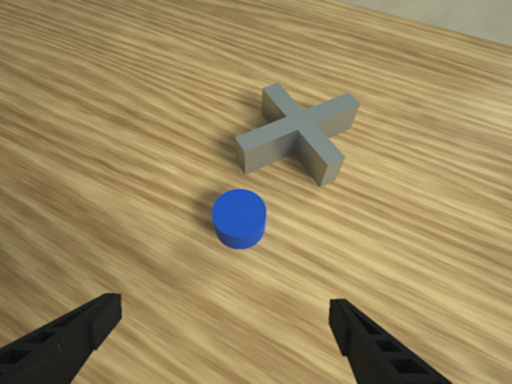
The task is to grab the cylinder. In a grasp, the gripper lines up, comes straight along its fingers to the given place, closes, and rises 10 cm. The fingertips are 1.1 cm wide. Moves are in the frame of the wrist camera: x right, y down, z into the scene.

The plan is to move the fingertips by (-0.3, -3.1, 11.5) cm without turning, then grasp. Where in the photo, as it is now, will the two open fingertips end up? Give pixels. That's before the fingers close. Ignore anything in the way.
(184, 209) and (289, 211)

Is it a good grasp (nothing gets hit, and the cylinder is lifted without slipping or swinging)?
Yes.
